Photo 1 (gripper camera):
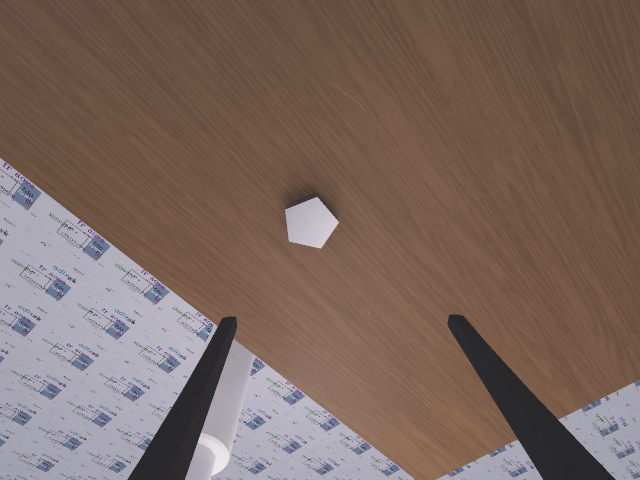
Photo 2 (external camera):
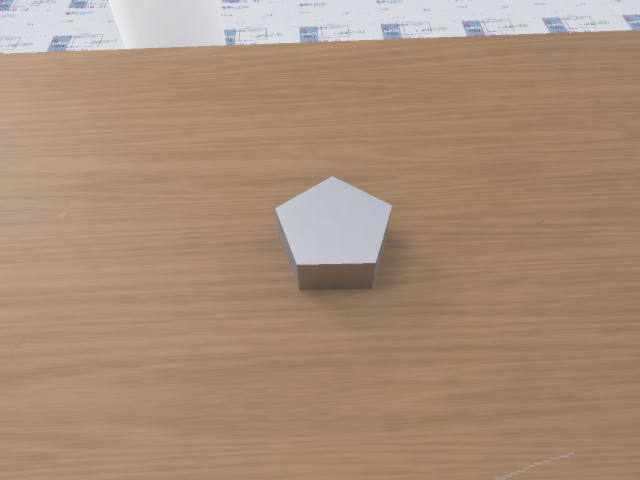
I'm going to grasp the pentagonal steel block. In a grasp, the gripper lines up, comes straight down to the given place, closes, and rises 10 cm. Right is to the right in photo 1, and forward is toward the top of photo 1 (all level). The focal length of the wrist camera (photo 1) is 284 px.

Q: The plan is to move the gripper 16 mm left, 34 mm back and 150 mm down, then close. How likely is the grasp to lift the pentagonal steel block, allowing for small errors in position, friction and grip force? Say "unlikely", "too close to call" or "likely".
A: unlikely

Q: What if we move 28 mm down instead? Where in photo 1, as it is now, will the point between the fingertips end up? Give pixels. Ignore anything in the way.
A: [337, 280]

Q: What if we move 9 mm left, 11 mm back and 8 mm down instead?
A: [319, 329]

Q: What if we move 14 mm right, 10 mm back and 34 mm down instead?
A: [363, 291]

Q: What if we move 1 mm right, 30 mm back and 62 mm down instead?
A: [332, 295]
